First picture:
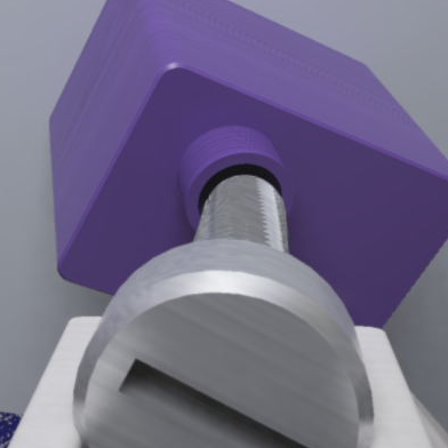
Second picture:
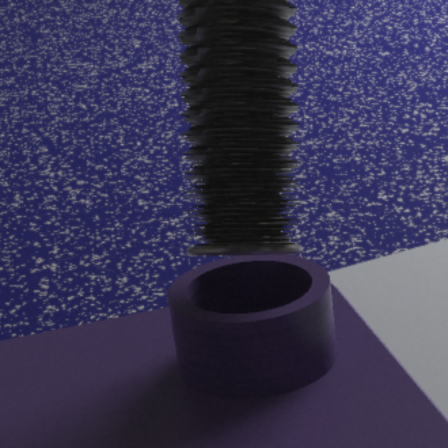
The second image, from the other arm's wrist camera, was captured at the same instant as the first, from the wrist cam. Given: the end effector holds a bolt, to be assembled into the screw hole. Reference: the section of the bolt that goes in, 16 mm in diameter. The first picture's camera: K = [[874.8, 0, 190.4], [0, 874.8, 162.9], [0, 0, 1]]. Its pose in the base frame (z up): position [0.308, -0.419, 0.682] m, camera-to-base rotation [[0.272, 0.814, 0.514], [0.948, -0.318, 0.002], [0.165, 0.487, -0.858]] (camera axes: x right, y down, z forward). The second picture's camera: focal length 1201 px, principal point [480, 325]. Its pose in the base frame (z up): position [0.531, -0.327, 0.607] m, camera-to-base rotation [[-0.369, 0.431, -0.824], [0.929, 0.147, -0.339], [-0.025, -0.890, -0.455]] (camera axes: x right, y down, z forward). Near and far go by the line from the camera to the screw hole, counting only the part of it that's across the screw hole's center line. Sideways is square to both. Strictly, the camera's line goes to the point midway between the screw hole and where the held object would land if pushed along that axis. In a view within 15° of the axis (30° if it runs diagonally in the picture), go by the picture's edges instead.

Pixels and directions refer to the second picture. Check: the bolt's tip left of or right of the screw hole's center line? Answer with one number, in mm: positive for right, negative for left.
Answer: 0.0
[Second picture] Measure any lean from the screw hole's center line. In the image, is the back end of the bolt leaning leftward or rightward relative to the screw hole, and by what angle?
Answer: Rightward, 5°
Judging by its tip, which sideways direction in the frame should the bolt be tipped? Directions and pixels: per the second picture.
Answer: Right
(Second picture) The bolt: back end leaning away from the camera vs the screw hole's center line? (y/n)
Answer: yes
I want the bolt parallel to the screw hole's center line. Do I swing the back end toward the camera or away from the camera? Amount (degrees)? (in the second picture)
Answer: toward, 23°
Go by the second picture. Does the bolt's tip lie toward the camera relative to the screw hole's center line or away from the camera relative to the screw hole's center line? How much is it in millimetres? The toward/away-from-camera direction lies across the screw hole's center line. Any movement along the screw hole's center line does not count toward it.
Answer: away, 0.1 mm
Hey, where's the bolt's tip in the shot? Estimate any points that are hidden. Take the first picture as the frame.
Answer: [244, 213]
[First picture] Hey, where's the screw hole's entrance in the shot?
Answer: [240, 201]
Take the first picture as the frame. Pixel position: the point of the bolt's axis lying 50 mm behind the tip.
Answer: [234, 301]
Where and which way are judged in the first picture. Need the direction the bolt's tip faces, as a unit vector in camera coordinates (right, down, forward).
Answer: [0.09, -0.19, 0.98]
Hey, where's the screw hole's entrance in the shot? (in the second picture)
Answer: [249, 285]
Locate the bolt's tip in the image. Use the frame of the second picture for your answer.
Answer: [245, 255]
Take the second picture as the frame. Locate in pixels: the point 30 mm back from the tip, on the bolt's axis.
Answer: [238, 29]
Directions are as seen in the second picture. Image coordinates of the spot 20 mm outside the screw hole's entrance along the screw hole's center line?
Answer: [231, 144]
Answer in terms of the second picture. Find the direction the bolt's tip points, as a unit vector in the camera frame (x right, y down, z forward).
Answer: [0.02, 1.00, 0.06]
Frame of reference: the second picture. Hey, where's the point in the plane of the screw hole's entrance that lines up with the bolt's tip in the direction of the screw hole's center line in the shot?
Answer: [249, 285]
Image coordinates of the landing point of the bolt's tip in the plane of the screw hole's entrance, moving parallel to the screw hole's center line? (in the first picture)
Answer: [239, 201]
